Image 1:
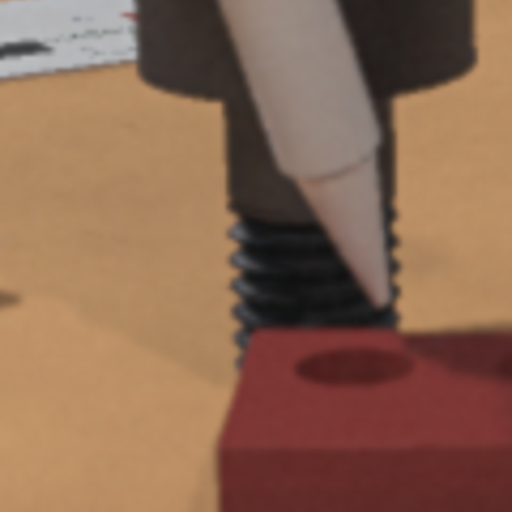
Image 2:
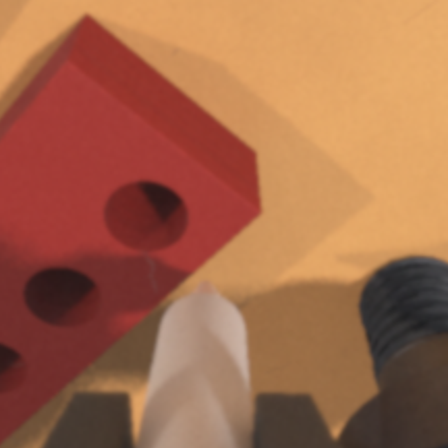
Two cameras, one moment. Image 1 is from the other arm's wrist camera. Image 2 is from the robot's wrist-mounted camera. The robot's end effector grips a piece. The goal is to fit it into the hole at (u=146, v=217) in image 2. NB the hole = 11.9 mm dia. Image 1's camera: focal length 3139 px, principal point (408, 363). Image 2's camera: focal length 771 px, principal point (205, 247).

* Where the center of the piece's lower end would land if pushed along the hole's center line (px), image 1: (382, 325)
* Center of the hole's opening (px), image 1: (354, 366)

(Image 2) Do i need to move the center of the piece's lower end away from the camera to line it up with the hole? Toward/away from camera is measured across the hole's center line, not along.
No

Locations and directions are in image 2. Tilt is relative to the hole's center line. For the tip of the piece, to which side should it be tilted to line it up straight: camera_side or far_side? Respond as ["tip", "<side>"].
["tip", "camera_side"]
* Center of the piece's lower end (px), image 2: (206, 285)
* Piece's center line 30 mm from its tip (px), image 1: (292, 43)
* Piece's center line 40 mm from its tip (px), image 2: (196, 421)
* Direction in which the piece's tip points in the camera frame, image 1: [0.28, 0.81, 0.51]
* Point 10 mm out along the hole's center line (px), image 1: (351, 268)
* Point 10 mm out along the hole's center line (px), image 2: (140, 259)
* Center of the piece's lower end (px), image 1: (382, 300)

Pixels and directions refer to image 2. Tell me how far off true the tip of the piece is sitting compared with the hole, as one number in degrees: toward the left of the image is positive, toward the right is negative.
-2°

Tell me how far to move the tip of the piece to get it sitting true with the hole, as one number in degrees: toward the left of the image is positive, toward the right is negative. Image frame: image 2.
2°
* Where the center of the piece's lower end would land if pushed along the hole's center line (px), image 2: (206, 274)
